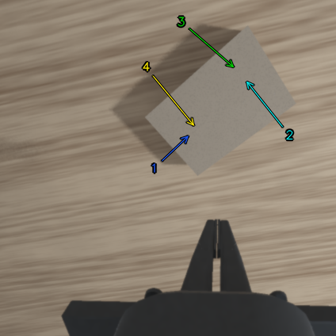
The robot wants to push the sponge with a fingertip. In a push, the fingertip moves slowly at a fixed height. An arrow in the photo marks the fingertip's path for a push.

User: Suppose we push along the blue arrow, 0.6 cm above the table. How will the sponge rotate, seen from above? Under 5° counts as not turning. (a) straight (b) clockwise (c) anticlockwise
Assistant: a
